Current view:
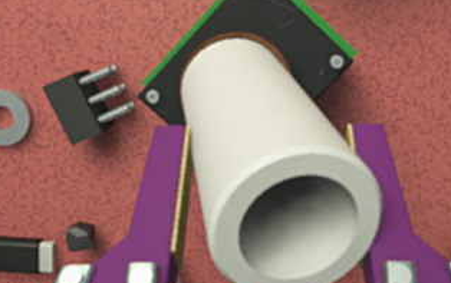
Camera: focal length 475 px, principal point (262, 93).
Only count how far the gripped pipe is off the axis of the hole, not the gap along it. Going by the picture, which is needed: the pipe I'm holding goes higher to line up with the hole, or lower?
lower
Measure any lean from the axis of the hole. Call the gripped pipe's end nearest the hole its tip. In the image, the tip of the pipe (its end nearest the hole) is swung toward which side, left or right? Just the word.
left
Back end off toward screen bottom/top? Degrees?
Toward screen bottom, 13°
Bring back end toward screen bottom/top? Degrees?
Toward screen top, 13°
